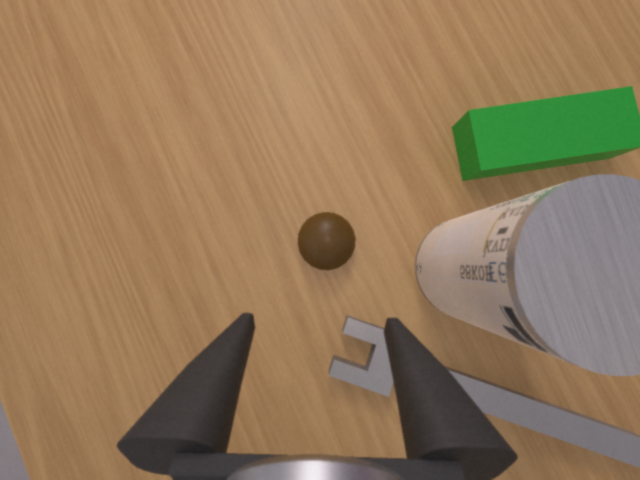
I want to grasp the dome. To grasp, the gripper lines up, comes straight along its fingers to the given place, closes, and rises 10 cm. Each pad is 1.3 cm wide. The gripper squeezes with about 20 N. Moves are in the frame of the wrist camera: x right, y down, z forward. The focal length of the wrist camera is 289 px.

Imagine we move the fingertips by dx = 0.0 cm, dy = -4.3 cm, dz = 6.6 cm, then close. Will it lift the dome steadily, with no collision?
Yes.

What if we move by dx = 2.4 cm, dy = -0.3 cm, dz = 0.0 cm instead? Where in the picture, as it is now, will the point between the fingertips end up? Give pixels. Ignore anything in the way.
(368, 316)

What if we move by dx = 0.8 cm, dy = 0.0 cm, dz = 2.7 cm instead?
(333, 309)

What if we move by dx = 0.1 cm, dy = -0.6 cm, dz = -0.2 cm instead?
(321, 311)

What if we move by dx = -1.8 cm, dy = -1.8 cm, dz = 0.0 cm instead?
(282, 285)

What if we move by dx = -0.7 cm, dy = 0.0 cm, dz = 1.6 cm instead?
(306, 314)

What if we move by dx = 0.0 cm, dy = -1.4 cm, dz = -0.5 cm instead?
(319, 295)
